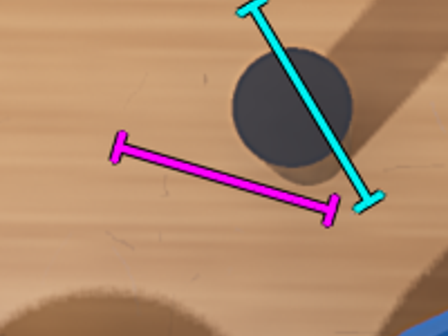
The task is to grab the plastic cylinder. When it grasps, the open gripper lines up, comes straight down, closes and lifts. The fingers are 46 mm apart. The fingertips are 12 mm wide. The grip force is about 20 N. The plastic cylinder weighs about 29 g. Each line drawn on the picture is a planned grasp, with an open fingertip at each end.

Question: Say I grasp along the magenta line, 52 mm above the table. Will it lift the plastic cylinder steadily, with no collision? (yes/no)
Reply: no
